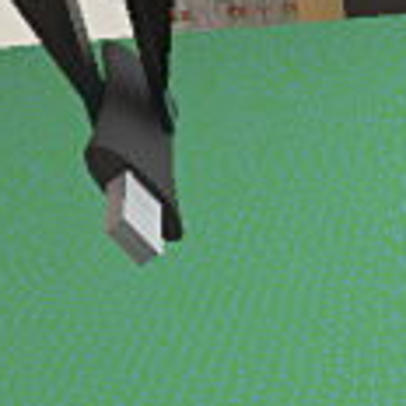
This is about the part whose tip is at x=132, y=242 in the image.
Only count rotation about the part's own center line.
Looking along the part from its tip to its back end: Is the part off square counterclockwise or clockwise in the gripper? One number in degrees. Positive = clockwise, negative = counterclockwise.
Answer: -25
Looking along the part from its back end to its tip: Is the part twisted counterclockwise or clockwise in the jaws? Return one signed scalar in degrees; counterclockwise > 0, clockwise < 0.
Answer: -25
